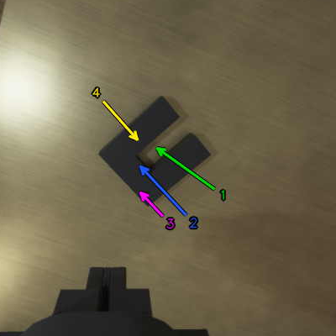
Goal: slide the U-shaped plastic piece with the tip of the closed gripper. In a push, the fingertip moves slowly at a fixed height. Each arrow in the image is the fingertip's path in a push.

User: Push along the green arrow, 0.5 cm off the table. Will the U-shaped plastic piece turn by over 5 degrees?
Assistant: Yes.
